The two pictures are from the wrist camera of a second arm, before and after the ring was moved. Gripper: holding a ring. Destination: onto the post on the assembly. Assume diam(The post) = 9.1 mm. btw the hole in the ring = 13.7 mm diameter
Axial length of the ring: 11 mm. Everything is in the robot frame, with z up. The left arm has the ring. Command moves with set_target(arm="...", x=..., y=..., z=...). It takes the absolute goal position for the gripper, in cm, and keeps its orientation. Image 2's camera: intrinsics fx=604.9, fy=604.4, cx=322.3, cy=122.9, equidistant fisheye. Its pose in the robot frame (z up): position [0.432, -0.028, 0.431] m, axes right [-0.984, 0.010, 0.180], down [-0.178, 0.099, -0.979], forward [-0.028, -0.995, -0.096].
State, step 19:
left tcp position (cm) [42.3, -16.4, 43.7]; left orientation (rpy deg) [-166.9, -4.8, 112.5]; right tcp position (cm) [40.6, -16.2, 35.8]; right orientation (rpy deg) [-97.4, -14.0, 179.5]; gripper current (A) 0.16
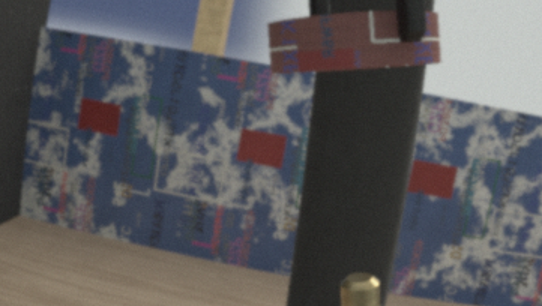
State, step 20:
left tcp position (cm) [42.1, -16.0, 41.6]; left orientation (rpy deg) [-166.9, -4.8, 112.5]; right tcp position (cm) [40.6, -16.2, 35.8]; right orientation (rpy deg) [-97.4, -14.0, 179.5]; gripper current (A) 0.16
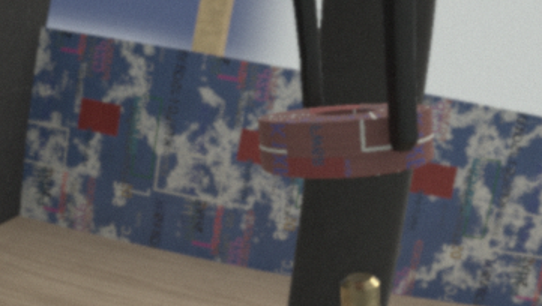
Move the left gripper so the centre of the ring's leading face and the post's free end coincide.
set_target(arm="left", x=41.3, y=-16.2, z=38.9)
